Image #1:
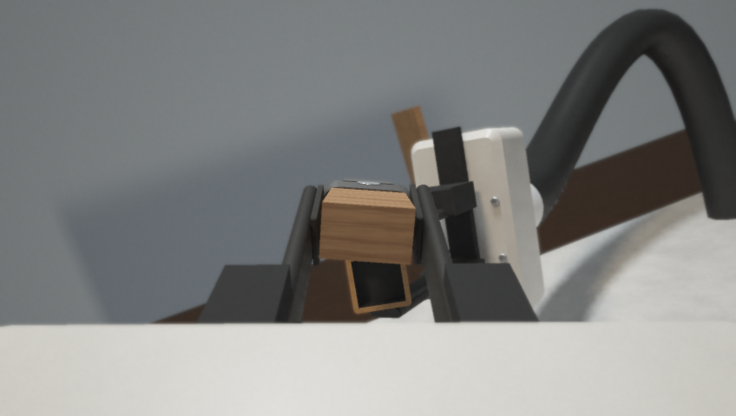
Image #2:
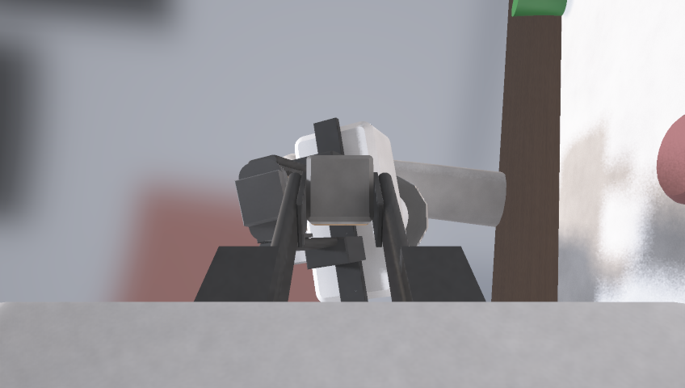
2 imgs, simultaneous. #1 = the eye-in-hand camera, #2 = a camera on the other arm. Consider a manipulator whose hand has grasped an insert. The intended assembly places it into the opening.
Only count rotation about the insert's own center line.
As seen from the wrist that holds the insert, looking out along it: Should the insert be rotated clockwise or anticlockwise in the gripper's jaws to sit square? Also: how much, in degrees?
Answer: 4 deg anticlockwise
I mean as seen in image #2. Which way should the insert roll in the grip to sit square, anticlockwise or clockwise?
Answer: clockwise
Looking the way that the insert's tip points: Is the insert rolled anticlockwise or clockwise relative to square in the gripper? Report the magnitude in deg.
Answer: 4 deg clockwise
